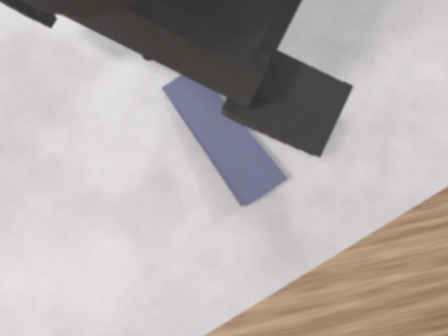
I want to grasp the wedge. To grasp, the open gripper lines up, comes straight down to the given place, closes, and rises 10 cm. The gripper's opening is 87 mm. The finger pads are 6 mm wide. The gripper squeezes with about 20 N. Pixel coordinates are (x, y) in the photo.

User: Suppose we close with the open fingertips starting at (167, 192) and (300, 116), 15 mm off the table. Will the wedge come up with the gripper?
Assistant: Yes
